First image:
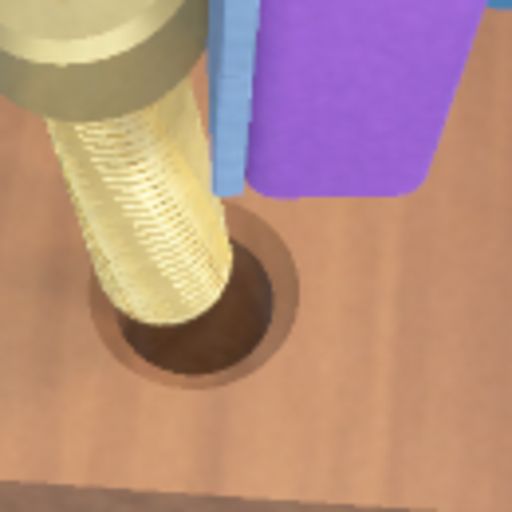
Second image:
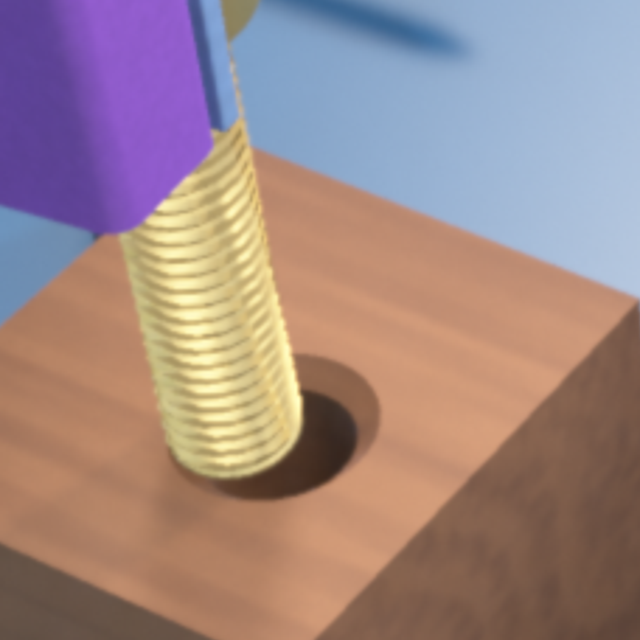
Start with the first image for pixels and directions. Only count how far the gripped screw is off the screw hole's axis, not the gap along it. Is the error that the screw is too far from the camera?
Yes
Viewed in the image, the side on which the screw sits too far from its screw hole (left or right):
Left
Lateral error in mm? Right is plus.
-1.6 mm
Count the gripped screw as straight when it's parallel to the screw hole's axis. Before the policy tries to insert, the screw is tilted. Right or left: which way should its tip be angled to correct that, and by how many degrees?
Left, 5 degrees
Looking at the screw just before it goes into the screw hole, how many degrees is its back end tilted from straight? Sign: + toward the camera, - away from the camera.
+3°
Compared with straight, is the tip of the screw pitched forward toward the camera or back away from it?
The tip is pitched back away from the camera.
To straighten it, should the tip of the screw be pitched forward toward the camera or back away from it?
The tip should be pitched forward toward the camera.
